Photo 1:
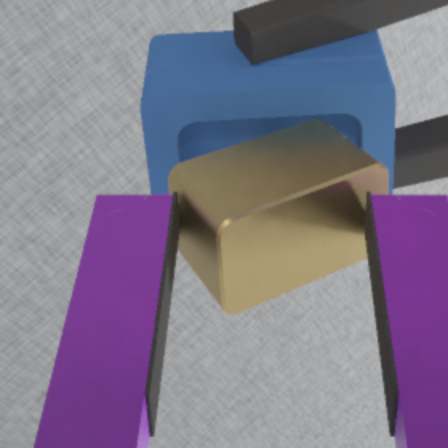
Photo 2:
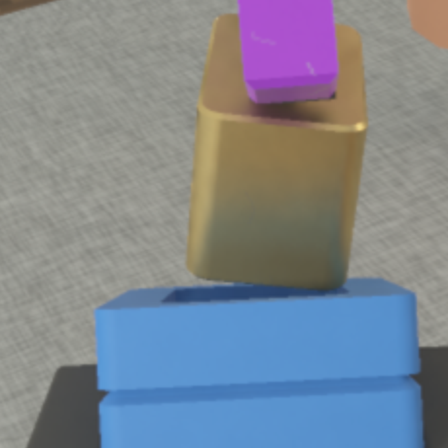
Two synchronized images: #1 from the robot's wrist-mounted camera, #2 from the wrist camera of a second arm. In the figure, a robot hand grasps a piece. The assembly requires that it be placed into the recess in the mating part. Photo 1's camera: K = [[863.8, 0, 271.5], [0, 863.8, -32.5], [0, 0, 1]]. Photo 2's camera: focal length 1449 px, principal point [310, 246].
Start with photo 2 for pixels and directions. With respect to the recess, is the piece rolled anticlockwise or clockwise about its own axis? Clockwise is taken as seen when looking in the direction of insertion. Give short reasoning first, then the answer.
Across its leading end, its midline runs from [198, 213] to [340, 227]
Matched to the recess, that would run from [198, 214] to [340, 226]
So it's rolled about 2° clockwise
=> Clockwise
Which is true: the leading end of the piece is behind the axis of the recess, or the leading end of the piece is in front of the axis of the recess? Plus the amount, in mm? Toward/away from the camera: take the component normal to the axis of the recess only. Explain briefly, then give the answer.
Photo 2: leading end at [269, 220], recess at [255, 291]
Photo 1: leading end at [252, 182], recess at [271, 160]
Let g be the gap along the axis, d the offset away from photo 2's camera, and s the offset to the right in photo 2
s ≈ 2.1 mm
In photo 2 it looks 8.5 mm out along the axis: 1.0 g + 0.05 d = 8.5
In photo 1 it looks -3.8 mm across the axis (right is positive): -1.0 d + 0.03 s = -3.8
Solving: g = 8.3 mm, d = 3.9 mm
=> Behind, 3.9 mm
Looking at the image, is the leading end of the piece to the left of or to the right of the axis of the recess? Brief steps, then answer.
Leading end at [269, 220], recess at [255, 291]
Gap along the axis ≈ 8.3 mm
Pushed straight in, it lands at [272, 288]
Its miss has a component of 17.4 px to the right
Scale that way ≈ 8.33 px/mm
Offset = 17.4 / 8.33 = 2.1 mm
=> Right
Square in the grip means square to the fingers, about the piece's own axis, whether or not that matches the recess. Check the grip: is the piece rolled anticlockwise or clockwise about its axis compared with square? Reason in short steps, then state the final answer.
Across its leading end, its midline runs from [198, 213] to [340, 227]
Square in the fingers, that would run from [198, 212] to [340, 229]
So it's rolled about 3° anticlockwise
=> Anticlockwise
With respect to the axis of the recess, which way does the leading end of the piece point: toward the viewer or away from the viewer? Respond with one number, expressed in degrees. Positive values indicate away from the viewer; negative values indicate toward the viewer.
27
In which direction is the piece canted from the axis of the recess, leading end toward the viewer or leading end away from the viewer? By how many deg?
Away, 27°
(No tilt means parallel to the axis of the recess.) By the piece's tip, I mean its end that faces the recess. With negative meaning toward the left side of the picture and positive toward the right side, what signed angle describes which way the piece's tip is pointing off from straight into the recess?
-8°
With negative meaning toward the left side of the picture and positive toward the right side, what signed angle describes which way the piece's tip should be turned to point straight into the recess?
+8°
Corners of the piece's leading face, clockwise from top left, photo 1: [168, 167], [323, 116], [326, 195], [176, 251]
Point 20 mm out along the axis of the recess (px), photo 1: [276, 235]
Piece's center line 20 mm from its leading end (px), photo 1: [309, 237]
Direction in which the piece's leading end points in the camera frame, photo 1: [-0.49, -0.26, 0.83]
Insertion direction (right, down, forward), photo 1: [-0.05, -0.45, 0.89]
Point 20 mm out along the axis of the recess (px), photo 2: [247, 122]
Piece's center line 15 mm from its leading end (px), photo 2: [281, 106]
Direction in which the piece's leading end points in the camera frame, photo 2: [-0.10, 0.88, 0.47]
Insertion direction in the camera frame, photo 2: [0.05, 1.00, 0.02]
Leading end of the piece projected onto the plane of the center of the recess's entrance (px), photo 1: [250, 153]
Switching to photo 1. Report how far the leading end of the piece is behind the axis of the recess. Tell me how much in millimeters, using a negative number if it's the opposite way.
-2.1
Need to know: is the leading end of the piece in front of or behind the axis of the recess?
In front
